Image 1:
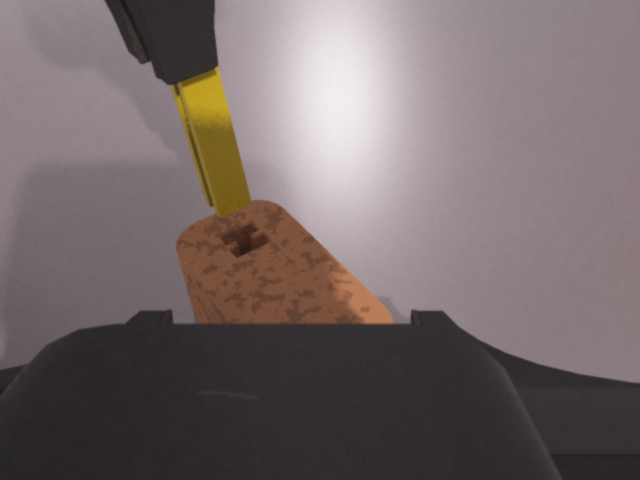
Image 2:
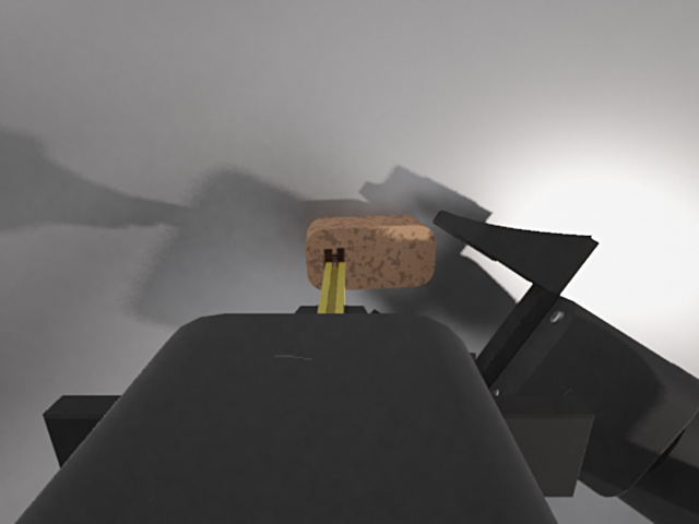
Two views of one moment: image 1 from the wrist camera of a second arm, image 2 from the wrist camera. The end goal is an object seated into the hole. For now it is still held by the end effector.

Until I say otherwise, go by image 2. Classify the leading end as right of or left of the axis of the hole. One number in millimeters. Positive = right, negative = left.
0
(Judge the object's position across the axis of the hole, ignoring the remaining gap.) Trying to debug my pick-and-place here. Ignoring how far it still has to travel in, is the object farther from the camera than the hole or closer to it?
Farther
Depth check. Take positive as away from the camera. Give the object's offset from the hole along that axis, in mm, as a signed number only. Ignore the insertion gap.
+2
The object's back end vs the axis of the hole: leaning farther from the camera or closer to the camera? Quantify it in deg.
farther, 2°
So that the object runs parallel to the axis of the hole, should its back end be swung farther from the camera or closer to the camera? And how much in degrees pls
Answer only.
closer, 2°
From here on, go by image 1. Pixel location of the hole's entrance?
(243, 238)
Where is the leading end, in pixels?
(229, 204)
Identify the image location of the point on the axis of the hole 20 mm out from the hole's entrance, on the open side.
(230, 164)
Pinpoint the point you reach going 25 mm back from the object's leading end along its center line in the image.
(198, 95)
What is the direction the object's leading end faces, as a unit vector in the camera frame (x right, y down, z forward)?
[0.13, 0.76, 0.63]
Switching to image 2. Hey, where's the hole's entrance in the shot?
(334, 258)
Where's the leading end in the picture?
(335, 271)
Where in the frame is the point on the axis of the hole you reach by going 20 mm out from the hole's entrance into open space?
(337, 274)
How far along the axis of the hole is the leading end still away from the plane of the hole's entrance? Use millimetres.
10 mm
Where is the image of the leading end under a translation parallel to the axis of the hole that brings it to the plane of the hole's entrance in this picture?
(334, 262)
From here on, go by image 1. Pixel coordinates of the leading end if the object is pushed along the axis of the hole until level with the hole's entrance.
(236, 241)
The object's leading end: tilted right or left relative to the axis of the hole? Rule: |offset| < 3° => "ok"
right
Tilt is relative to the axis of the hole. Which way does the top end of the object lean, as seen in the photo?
Left
